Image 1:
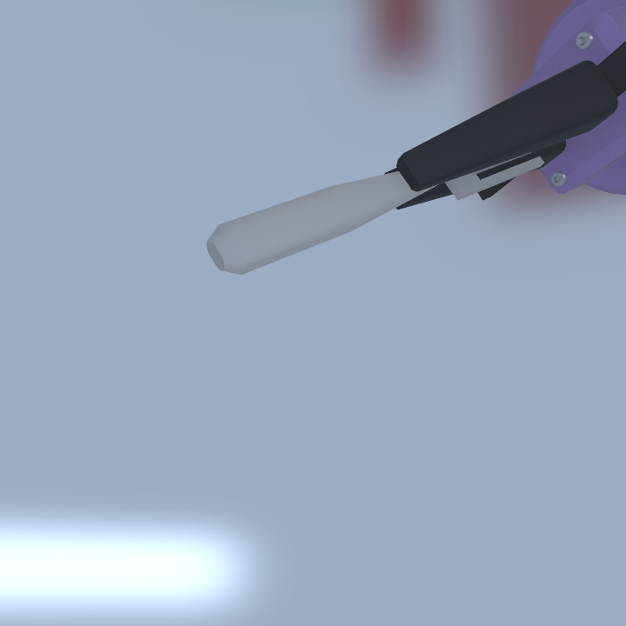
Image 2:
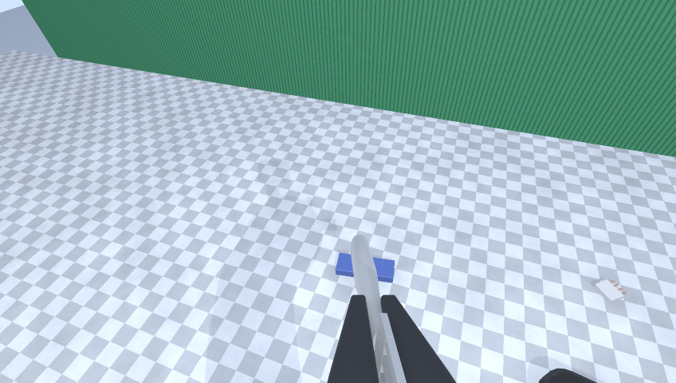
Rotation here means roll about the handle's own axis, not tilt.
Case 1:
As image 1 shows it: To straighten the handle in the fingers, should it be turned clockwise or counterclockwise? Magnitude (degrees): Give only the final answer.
Clockwise, 6.2°

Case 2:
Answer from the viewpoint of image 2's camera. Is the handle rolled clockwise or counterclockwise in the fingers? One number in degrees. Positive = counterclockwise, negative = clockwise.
-6.2

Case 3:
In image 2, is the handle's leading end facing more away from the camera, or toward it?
Away
